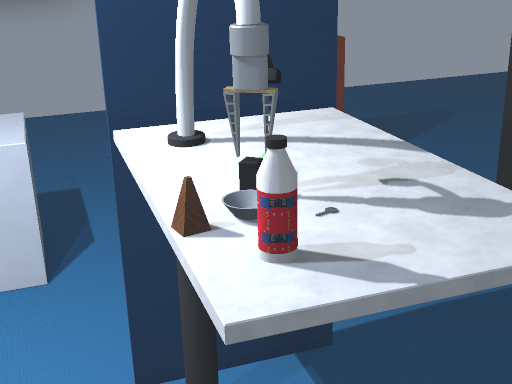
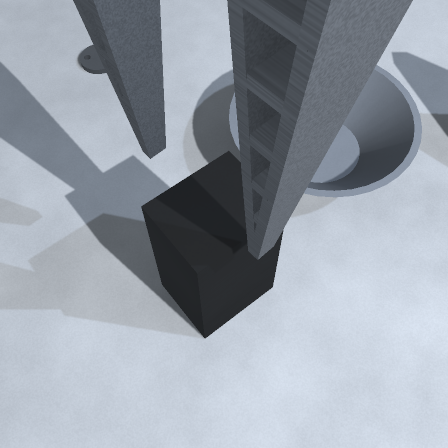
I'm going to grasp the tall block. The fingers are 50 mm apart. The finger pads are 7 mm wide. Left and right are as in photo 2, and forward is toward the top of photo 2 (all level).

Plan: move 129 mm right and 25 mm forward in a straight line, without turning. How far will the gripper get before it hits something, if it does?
All the way
